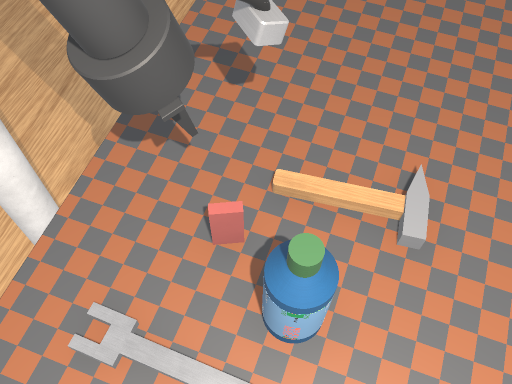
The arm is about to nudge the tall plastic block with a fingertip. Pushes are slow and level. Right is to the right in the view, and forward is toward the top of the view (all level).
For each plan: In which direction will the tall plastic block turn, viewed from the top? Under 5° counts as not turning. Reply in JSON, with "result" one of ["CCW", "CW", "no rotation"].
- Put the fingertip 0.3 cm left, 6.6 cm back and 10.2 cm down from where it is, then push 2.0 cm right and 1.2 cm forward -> {"result": "CW"}
